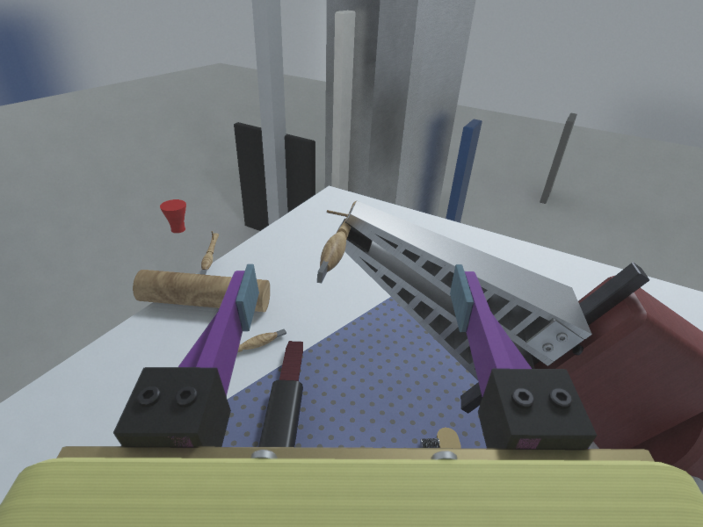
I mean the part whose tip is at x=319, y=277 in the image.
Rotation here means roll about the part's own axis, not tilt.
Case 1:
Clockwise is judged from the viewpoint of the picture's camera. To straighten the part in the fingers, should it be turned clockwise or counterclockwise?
Clockwise
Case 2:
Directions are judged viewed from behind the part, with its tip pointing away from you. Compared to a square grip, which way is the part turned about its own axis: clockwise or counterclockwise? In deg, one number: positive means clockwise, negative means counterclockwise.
24
